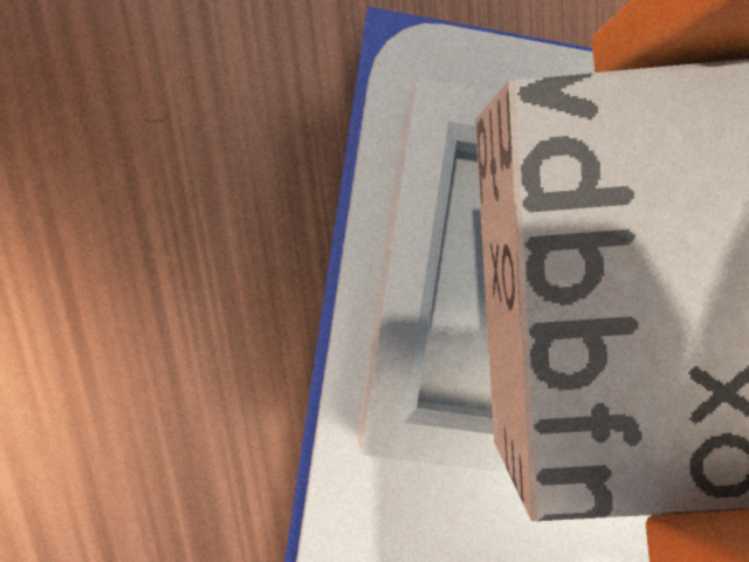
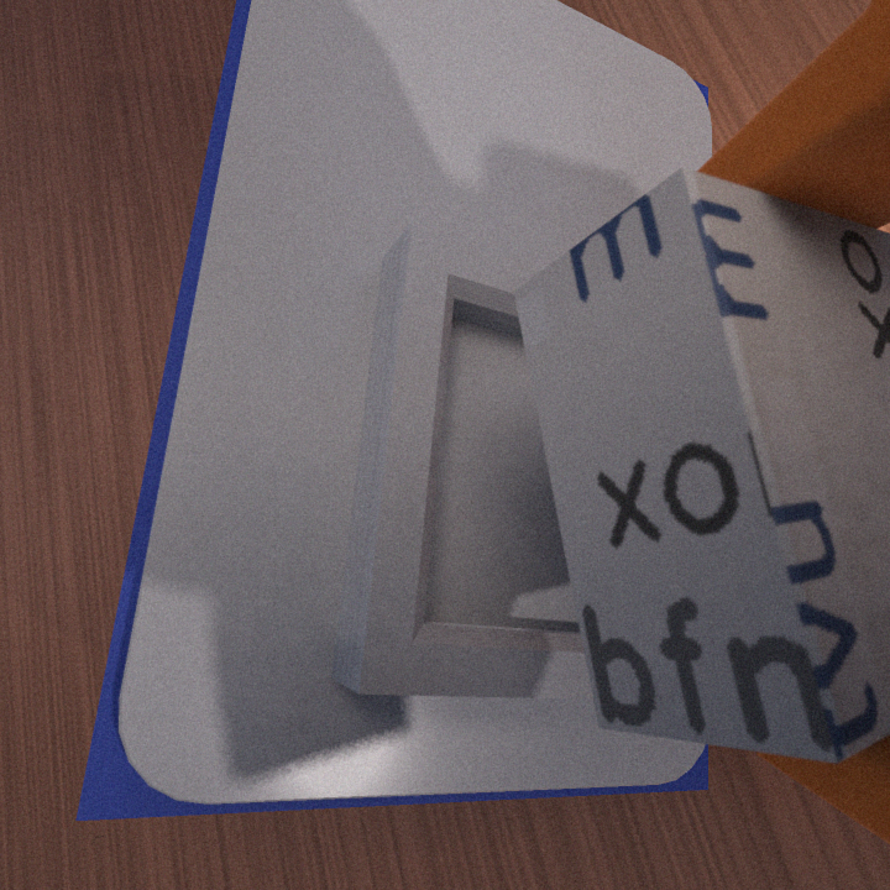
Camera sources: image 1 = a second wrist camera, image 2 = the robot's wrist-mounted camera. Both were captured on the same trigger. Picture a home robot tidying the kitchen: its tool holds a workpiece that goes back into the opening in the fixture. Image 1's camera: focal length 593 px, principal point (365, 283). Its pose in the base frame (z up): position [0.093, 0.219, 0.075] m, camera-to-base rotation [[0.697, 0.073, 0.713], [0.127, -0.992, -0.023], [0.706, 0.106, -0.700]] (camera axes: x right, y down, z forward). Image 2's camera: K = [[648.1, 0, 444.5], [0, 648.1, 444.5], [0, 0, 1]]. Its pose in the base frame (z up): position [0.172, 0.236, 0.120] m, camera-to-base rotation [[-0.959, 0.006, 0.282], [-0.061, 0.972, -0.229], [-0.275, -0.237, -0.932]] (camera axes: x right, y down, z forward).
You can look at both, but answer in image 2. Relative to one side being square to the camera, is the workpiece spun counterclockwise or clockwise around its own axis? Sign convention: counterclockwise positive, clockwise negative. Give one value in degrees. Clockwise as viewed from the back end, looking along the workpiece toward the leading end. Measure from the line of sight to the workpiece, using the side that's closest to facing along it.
-5

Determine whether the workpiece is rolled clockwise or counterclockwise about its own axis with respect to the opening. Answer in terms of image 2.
Counterclockwise

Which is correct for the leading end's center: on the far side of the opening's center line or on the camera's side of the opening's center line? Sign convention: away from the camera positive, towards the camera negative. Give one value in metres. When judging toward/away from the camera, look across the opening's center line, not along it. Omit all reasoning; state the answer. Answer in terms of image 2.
-0.0016

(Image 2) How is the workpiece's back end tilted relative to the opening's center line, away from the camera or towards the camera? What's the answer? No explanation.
Away

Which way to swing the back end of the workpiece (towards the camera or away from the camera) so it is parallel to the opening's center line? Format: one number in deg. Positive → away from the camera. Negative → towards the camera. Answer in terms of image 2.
-7

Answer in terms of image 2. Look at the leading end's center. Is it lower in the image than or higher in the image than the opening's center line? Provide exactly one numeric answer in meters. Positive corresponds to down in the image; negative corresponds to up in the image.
+0.0029

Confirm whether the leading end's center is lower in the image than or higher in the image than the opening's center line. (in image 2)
Lower

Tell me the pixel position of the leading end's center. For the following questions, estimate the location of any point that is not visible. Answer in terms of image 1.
(649, 272)

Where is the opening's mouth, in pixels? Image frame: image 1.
(571, 294)

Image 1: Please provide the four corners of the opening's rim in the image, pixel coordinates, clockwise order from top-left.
(459, 137), (719, 181), (679, 445), (418, 410)

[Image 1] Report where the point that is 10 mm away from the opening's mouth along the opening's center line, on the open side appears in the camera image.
(603, 296)

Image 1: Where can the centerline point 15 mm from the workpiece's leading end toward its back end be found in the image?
(718, 287)

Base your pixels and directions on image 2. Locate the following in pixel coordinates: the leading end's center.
(689, 483)

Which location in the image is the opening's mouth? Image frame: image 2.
(586, 475)

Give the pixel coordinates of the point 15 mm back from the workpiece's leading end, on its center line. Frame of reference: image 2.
(834, 447)

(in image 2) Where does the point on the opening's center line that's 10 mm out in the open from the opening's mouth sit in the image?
(637, 465)

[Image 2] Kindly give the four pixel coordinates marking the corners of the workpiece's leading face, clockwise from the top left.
(515, 298), (750, 327), (833, 635), (597, 720)

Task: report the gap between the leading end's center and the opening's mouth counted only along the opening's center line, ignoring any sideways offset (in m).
0.0188 m

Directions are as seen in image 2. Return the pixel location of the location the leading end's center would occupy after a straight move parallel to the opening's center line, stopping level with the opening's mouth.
(580, 499)

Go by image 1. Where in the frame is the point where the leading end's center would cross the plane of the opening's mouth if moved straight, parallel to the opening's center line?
(579, 273)

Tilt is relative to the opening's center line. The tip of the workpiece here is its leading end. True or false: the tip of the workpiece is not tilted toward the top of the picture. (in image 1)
False
